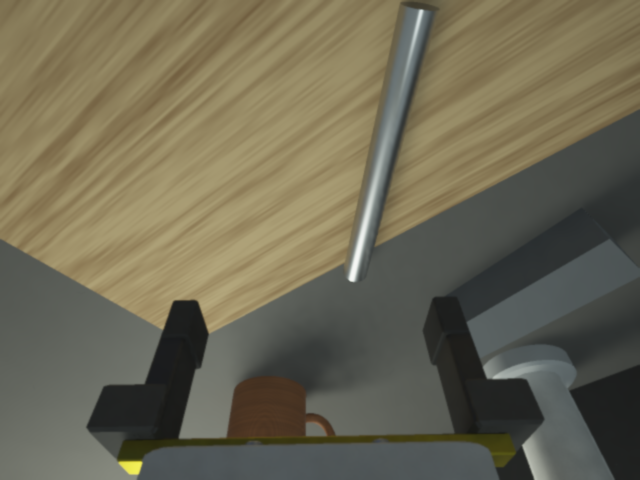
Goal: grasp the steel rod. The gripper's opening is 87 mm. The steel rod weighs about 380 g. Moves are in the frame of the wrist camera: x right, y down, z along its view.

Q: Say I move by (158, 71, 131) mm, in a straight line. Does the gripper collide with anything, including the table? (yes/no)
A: no

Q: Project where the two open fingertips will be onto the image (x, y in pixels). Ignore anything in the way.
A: (474, 377) and (591, 375)

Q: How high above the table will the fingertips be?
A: 72 mm
